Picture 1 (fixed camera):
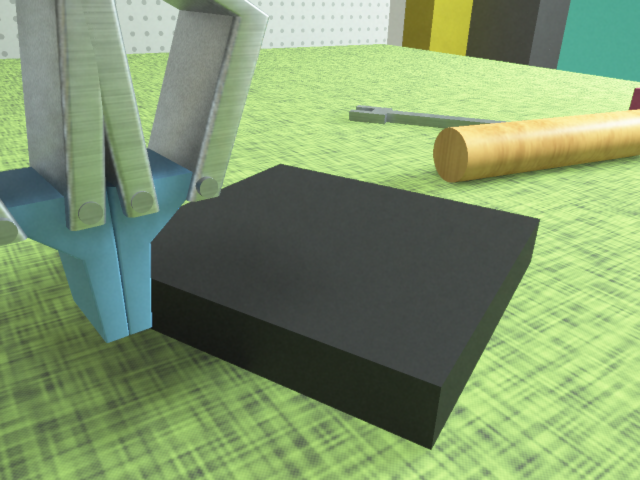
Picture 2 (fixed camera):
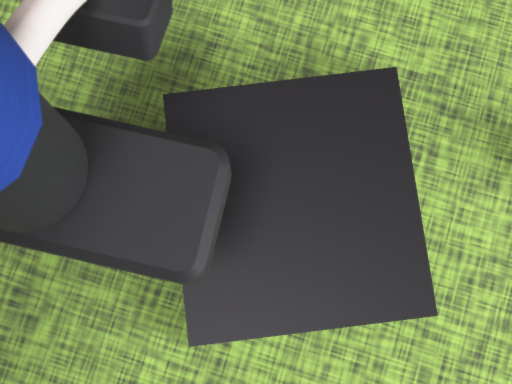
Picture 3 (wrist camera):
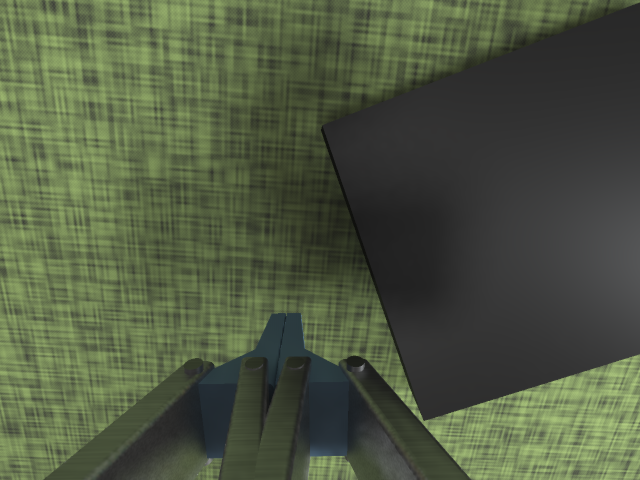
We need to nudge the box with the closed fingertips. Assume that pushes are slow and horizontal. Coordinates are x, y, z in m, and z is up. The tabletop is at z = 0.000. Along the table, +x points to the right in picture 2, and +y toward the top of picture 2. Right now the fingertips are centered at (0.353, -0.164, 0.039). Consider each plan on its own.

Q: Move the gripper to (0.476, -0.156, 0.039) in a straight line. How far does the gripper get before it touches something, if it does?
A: All the way

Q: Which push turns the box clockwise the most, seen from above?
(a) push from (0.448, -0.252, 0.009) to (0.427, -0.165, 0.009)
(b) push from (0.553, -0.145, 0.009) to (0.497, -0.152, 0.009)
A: (a)

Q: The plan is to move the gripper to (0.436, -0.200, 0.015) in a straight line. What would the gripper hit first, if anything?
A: The box

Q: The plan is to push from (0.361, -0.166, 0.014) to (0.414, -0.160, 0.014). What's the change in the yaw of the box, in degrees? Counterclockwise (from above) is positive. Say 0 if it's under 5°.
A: 0

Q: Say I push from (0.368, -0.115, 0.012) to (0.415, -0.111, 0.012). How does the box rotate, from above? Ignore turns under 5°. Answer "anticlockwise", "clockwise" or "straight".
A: clockwise

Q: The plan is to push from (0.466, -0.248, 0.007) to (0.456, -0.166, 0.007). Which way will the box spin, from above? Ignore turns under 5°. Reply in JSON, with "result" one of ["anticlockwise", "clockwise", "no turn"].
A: {"result": "no turn"}

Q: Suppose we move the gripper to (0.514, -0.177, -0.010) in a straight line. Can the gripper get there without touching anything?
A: No

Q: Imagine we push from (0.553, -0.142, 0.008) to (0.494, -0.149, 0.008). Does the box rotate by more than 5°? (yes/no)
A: no

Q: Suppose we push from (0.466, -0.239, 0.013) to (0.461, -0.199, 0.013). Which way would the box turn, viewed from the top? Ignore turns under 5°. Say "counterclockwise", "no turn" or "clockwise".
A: no turn

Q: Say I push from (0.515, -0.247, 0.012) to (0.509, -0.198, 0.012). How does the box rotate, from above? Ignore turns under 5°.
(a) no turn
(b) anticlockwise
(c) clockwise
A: b

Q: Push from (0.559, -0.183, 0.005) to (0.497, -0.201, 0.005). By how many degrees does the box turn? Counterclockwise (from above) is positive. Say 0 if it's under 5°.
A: -18

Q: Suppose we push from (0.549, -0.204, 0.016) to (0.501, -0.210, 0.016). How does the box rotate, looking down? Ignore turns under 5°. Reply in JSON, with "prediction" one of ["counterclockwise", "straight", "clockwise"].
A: {"prediction": "clockwise"}

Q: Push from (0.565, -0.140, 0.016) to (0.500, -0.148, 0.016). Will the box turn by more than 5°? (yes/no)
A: no

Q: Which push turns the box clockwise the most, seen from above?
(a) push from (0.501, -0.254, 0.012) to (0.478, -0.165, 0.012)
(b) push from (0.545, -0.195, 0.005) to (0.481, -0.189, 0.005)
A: (b)
